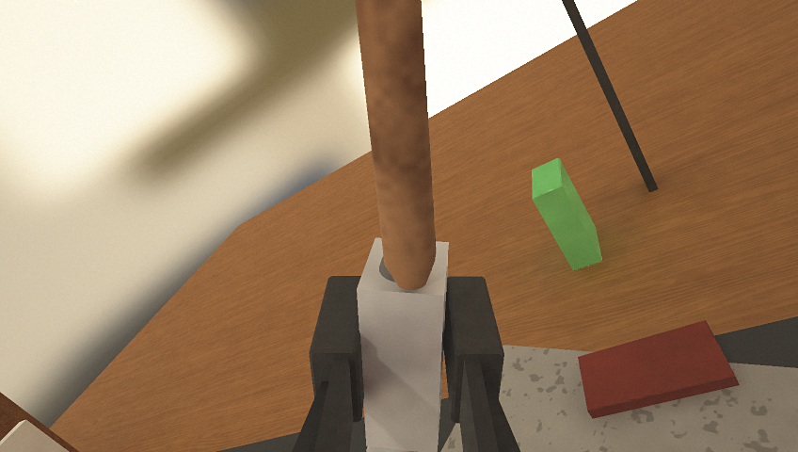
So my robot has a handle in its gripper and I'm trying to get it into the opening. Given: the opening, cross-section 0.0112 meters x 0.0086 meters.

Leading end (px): (412, 279)
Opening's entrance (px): (406, 263)
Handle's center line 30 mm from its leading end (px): (395, 78)
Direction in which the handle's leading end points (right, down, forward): [0.08, 0.91, 0.42]
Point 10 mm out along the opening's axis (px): (406, 209)
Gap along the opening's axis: 0.4 mm
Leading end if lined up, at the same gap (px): (406, 261)
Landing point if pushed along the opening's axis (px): (412, 281)
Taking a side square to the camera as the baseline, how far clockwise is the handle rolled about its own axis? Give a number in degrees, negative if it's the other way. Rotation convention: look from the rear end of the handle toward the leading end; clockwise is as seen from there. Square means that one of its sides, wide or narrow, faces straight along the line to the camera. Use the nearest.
9.3
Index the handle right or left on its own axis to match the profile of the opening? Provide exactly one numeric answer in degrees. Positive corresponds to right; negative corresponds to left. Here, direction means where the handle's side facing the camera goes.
0.4
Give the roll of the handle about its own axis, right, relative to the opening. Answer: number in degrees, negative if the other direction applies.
-0.4
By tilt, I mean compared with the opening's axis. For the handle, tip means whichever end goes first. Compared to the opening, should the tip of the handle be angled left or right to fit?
Left.
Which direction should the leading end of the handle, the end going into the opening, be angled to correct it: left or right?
left
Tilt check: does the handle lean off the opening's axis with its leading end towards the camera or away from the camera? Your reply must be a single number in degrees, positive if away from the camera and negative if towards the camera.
-3.7
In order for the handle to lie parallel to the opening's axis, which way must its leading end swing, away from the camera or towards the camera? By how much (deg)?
Away, 3.7 degrees
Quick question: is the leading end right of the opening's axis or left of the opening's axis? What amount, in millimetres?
Right, 1.0 mm
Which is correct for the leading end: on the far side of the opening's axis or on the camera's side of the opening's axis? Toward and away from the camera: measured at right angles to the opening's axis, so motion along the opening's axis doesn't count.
Camera's side
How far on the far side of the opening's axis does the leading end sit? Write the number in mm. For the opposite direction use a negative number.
-5.2
